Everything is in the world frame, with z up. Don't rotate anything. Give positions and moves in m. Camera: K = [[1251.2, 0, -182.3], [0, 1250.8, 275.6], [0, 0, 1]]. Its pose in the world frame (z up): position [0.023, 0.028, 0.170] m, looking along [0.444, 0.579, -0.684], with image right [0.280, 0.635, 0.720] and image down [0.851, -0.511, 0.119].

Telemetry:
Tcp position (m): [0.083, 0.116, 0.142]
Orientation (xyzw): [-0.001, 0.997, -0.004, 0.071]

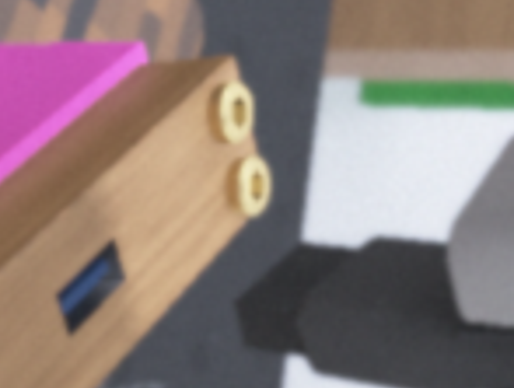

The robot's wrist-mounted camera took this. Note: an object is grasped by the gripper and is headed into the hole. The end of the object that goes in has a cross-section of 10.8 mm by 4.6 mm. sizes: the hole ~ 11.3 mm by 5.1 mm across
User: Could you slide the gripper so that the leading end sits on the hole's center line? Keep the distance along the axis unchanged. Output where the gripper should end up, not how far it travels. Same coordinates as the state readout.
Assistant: [0.084, 0.116, 0.142]
